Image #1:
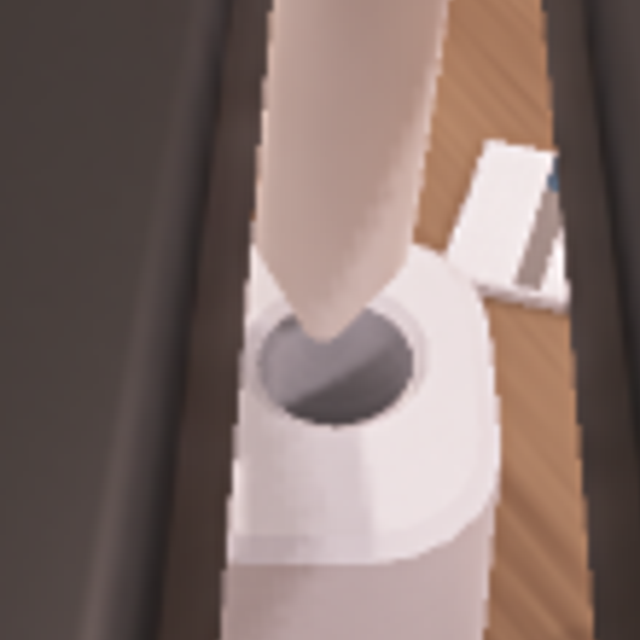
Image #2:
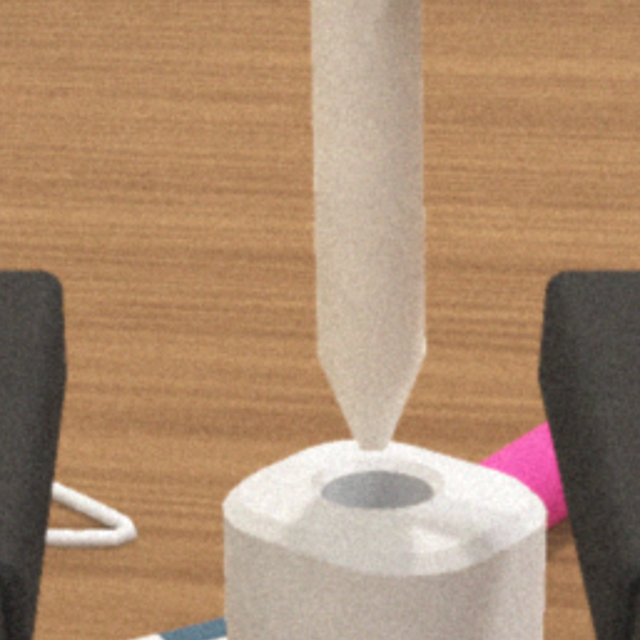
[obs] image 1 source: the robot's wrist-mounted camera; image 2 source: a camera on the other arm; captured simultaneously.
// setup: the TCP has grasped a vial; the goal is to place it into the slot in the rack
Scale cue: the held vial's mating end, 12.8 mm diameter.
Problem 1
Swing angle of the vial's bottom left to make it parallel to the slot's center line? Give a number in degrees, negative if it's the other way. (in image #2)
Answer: 1
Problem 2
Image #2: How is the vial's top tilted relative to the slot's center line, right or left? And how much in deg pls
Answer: Left, 1°
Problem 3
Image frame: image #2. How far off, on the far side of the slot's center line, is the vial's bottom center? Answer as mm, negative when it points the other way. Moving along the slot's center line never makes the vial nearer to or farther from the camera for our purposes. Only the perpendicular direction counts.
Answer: -1
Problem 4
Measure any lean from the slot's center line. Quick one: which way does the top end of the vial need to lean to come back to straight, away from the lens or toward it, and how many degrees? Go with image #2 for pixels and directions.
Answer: Toward the lens, 9°
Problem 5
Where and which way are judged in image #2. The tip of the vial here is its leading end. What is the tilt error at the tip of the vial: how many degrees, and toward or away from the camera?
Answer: 9° toward the camera
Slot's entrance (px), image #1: [335, 354]
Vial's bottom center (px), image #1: [321, 327]
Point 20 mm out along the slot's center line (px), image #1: [327, 220]
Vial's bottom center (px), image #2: [372, 449]
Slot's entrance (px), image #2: [377, 482]
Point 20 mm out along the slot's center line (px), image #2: [377, 325]
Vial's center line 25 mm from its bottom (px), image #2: [369, 242]
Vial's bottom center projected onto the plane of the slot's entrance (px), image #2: [372, 484]
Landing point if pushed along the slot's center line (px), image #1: [323, 355]
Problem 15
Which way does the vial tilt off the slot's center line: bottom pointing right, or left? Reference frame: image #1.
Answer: Left
